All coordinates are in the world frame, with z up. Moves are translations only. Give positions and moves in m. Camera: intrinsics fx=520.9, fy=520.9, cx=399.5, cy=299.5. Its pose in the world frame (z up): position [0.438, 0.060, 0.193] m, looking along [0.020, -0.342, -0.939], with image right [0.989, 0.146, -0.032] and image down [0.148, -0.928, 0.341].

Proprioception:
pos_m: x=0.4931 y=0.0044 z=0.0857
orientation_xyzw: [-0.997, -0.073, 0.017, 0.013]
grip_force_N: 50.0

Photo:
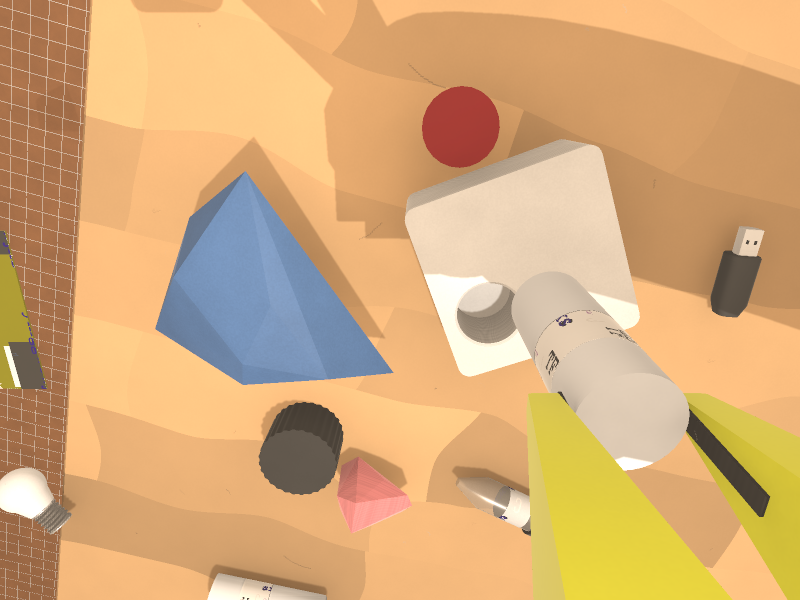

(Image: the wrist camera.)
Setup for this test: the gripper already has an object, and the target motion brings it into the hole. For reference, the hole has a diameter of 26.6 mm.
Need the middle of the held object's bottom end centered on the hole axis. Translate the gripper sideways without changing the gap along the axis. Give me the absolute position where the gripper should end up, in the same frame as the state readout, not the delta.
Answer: x=0.4816 y=-0.0146 z=0.0857
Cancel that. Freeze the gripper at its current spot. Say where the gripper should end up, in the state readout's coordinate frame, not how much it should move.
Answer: x=0.4931 y=0.0044 z=0.0857
